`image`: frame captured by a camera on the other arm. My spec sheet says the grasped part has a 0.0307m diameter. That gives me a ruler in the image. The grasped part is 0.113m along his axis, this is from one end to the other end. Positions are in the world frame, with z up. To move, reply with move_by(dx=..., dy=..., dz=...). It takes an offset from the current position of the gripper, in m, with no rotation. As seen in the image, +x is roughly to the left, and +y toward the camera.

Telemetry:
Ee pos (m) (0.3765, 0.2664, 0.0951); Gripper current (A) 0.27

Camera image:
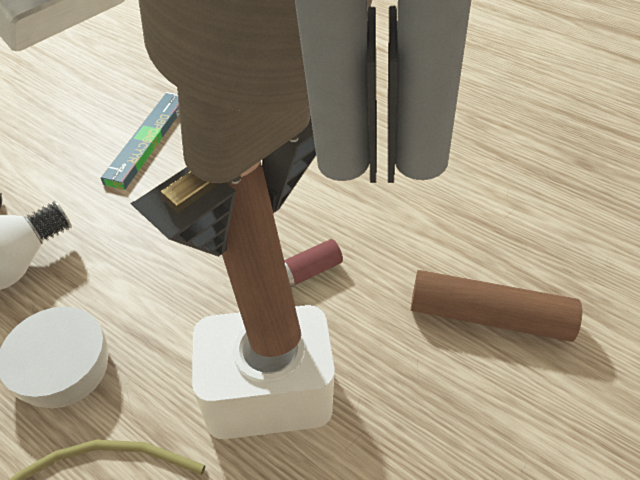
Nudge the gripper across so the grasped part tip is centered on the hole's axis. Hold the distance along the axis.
move_by(dx=0.0046, dy=0.0023, dz=0.0000)
